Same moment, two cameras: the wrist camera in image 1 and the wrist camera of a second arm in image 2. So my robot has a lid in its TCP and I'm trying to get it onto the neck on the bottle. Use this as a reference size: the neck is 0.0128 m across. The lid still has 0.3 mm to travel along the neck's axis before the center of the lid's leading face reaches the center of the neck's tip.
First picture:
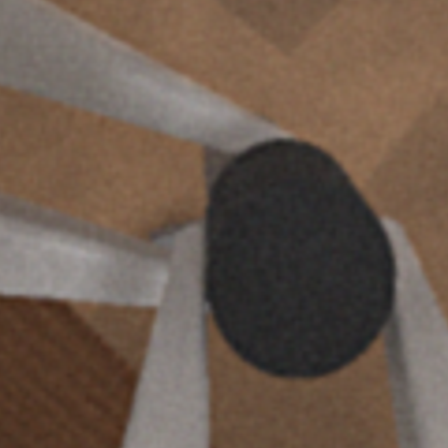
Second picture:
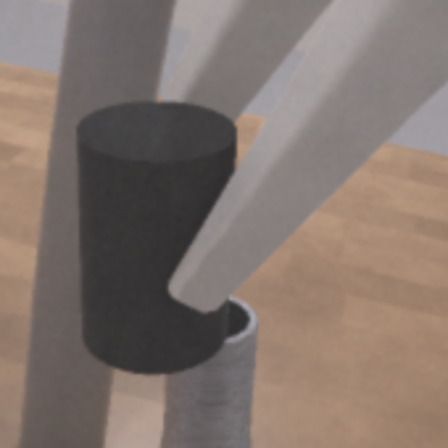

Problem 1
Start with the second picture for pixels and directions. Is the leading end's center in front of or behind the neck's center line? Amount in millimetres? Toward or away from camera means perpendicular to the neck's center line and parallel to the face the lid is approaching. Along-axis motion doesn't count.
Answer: in front, 4 mm

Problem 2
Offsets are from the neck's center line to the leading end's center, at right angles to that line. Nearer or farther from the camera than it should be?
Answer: nearer

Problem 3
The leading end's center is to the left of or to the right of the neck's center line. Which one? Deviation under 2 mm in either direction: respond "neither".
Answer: left

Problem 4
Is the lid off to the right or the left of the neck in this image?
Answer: The left
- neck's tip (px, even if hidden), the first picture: [287, 289]
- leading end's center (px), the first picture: [282, 218]
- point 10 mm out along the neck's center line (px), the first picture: [294, 313]
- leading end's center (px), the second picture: [155, 330]
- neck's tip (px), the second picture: [212, 317]
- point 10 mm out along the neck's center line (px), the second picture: [215, 254]
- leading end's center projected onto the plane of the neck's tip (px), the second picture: [155, 332]
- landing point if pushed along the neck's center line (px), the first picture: [282, 217]

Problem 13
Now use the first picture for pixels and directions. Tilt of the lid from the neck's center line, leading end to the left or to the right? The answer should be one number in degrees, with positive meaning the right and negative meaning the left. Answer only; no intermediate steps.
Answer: 1
